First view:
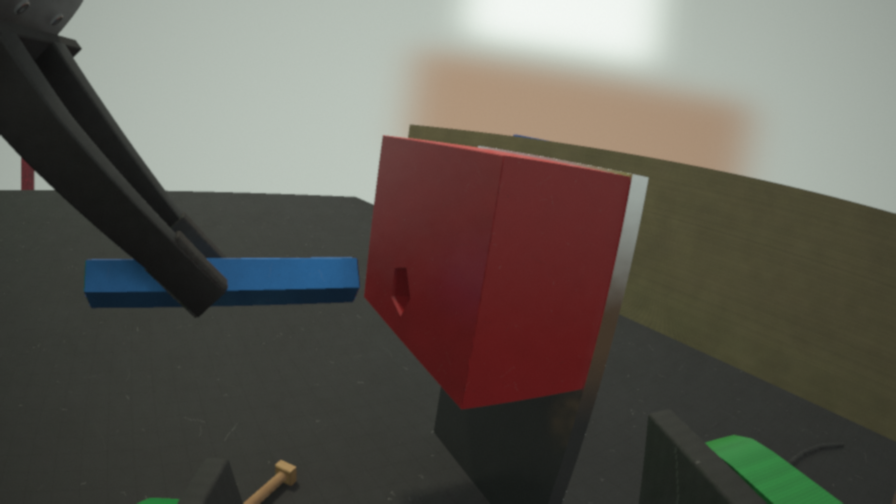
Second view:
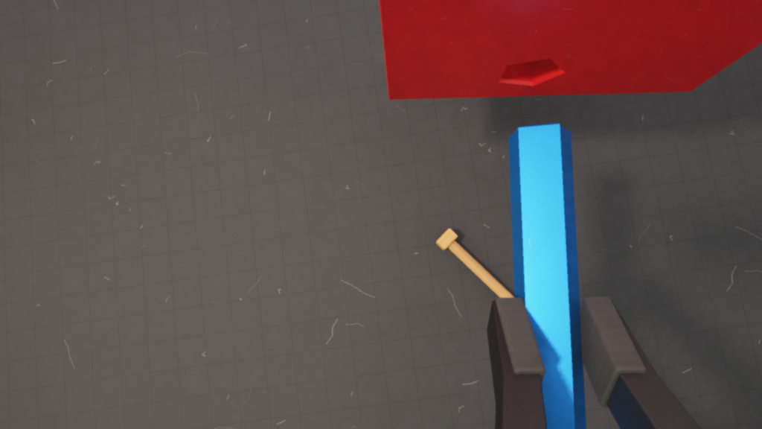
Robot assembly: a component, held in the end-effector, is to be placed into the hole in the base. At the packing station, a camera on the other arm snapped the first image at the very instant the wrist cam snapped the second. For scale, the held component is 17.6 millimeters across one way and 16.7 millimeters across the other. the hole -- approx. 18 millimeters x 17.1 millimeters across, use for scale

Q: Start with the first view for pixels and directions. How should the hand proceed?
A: Roll the component 3° counterclockwise, as seen from its back end. Shift the component 4.5 mm toward the bottom of the picture and 2.0 mm to the far side. Then push it straight in.
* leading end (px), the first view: (353, 277)
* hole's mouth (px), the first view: (400, 289)
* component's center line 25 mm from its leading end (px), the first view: (287, 279)
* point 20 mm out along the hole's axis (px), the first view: (351, 289)
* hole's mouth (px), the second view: (530, 73)
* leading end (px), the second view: (538, 130)
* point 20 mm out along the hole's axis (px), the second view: (533, 137)
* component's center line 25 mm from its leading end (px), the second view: (542, 217)
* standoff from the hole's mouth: 19.5 mm
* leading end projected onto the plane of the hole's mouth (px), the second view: (535, 66)
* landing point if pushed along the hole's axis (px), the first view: (402, 277)
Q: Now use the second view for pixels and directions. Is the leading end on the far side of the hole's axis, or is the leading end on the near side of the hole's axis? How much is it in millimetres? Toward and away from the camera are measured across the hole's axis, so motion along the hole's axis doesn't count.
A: 4.6 mm to the near side
